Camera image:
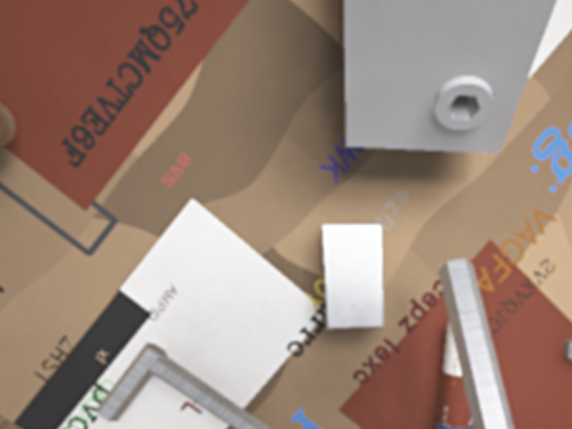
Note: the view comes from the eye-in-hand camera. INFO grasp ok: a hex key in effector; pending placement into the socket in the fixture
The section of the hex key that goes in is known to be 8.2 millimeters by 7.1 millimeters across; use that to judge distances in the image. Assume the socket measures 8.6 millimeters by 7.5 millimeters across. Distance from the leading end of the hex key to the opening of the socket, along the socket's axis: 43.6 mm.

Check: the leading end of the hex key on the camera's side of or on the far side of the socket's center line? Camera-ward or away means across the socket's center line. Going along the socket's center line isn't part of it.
far side
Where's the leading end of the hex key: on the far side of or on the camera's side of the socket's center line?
far side
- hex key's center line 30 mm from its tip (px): (484, 388)
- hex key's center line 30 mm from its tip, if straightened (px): (465, 390)
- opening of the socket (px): (463, 107)
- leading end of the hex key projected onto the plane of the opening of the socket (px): (443, 113)
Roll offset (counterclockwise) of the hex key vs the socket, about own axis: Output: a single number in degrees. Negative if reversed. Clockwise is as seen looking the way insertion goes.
+10
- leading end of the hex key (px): (455, 265)
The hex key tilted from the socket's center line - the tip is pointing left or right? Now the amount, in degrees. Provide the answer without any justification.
left, 8 degrees
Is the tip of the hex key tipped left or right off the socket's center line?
left
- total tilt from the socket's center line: 8 degrees
